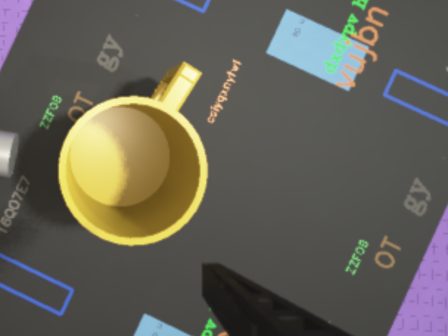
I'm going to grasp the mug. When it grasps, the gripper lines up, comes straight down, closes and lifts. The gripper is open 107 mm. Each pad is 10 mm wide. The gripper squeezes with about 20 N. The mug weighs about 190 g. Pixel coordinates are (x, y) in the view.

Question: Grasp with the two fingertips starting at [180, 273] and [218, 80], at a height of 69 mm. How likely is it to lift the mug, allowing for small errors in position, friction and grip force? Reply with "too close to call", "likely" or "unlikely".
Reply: unlikely
